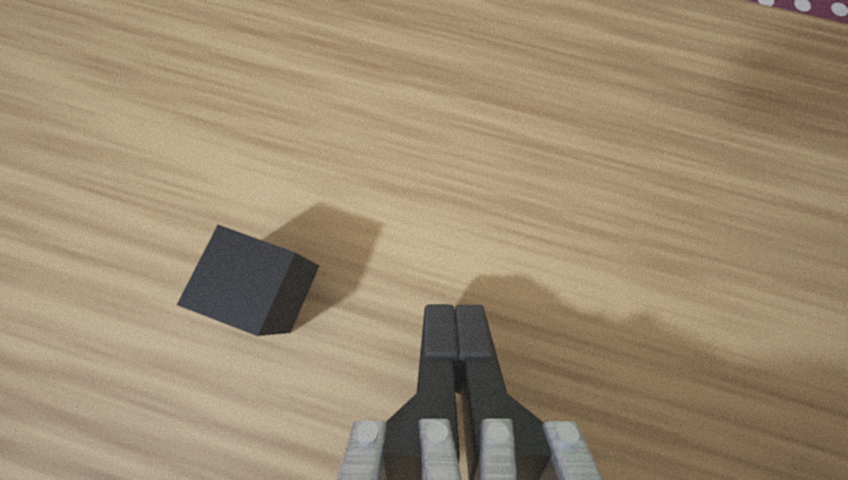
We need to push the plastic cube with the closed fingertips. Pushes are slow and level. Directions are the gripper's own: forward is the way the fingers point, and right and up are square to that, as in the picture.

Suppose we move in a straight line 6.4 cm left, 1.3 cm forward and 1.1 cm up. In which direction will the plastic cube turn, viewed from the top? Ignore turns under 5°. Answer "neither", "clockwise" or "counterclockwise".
counterclockwise

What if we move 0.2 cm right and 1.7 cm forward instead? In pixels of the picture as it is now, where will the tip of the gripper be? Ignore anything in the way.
[455, 288]

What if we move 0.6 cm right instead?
[469, 325]

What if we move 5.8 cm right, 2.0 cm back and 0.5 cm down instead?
[657, 393]
